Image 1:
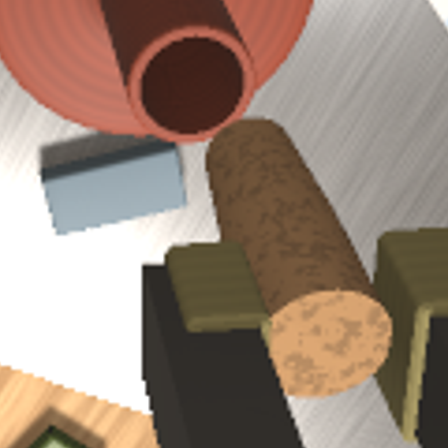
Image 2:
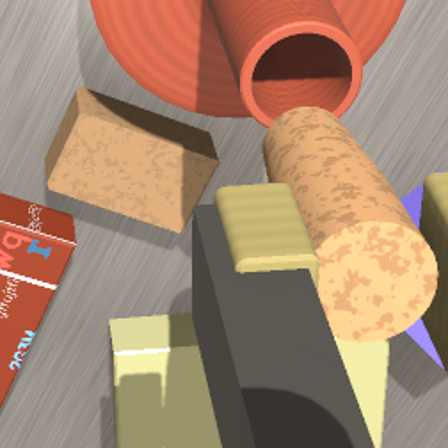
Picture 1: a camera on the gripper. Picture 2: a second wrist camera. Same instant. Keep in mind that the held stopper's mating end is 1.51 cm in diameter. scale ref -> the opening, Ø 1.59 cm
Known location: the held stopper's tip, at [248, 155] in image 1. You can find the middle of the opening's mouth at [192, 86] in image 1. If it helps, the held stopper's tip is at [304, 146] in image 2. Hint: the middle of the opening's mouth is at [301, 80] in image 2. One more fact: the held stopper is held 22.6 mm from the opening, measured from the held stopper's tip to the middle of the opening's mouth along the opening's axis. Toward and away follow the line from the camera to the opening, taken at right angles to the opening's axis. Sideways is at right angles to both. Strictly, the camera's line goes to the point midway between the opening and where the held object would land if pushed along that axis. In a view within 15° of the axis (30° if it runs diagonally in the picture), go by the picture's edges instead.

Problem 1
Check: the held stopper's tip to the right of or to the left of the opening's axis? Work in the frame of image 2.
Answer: left

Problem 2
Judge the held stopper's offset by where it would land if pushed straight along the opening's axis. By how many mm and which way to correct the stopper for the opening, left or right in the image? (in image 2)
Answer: 3.5 mm right

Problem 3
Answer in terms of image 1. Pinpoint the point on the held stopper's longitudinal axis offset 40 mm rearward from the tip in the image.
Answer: [321, 339]

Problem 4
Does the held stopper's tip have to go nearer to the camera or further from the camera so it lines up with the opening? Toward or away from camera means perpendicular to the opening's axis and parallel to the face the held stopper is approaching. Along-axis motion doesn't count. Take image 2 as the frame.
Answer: further

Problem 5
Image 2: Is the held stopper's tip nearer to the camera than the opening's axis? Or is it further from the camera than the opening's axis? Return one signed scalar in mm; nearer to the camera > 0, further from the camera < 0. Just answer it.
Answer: 2.2

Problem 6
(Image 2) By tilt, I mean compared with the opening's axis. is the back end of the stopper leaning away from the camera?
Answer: no

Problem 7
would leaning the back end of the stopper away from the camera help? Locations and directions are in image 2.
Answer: yes

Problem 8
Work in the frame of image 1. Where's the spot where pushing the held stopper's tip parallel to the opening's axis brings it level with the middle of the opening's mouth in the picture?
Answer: [219, 88]

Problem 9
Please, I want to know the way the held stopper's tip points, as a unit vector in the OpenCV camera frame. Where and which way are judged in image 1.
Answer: [-0.08, -0.60, 0.79]

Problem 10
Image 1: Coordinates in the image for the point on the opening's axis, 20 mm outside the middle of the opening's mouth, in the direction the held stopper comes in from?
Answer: [215, 144]

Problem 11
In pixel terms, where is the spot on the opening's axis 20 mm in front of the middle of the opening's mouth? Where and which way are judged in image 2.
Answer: [329, 140]

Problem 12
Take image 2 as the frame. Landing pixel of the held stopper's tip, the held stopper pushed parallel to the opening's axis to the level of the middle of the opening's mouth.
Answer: [275, 77]

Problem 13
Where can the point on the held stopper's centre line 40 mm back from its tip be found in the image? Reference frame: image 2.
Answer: [367, 278]
